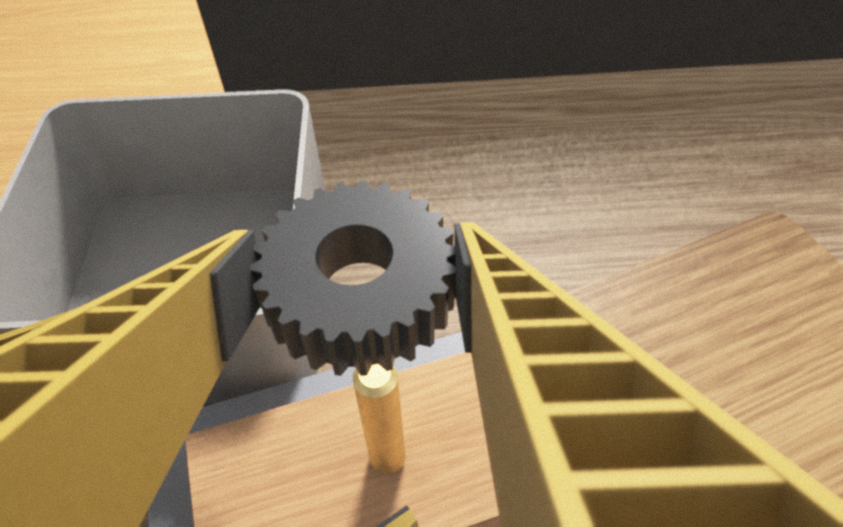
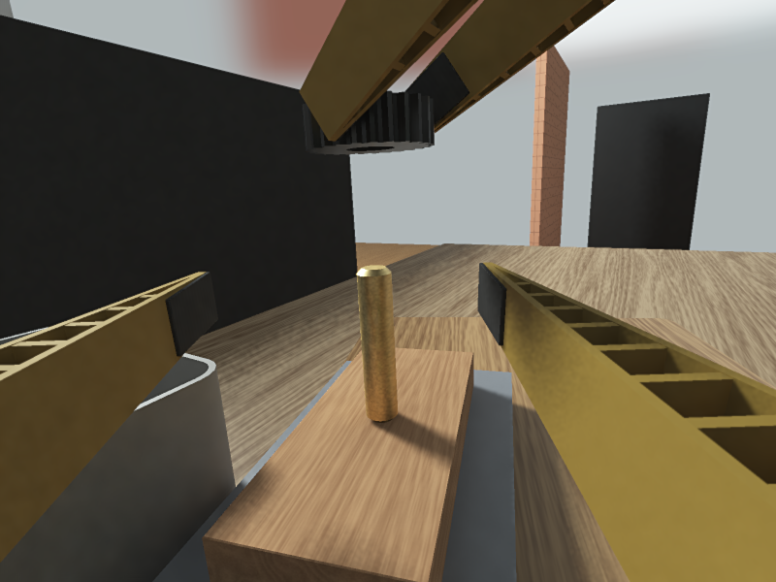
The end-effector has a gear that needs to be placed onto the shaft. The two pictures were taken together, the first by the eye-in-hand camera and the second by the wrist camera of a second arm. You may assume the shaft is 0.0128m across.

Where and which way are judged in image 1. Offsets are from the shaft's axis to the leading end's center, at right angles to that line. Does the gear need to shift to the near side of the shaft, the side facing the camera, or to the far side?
far
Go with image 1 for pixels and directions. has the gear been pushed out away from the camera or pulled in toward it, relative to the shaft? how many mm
pulled in toward the camera, 1.5 mm
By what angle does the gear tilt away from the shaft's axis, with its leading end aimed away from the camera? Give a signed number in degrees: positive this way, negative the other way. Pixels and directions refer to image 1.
0
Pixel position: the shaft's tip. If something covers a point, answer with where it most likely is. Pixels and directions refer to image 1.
[374, 373]
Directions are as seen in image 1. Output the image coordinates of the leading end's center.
[360, 291]
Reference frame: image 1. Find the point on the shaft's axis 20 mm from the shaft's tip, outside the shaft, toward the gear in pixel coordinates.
[368, 335]
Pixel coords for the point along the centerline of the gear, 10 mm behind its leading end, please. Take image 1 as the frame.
[356, 264]
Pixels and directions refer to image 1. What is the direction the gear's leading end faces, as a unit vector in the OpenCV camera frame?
[0.02, 0.62, 0.78]
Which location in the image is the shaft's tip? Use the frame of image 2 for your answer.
[373, 267]
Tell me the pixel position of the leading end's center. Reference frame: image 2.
[370, 148]
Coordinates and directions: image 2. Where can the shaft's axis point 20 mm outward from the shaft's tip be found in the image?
[370, 211]
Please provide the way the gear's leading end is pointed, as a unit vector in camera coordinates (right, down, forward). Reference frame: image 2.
[0.05, 0.97, 0.24]
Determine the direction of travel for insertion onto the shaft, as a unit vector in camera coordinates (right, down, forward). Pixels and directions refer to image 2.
[0.05, 0.97, 0.25]
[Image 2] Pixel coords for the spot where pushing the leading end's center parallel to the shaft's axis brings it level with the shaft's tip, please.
[377, 267]
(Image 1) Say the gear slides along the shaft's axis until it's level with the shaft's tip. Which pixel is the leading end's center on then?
[374, 378]
